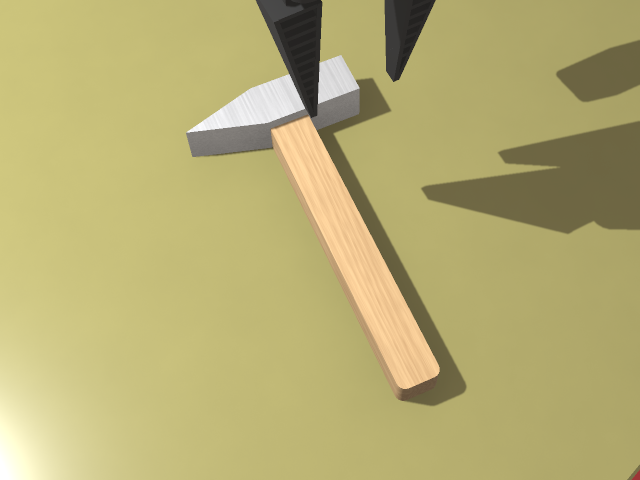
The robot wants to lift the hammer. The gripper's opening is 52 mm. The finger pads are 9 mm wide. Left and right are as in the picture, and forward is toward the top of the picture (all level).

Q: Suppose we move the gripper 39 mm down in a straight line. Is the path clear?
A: Yes.
